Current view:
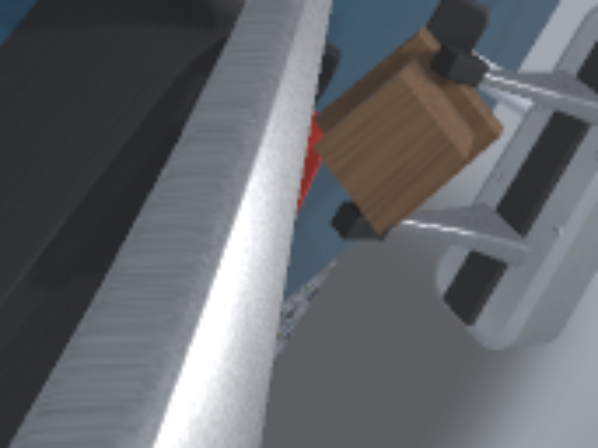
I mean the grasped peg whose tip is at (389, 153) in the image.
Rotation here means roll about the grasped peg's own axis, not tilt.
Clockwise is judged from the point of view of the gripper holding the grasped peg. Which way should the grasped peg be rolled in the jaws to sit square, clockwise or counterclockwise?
clockwise
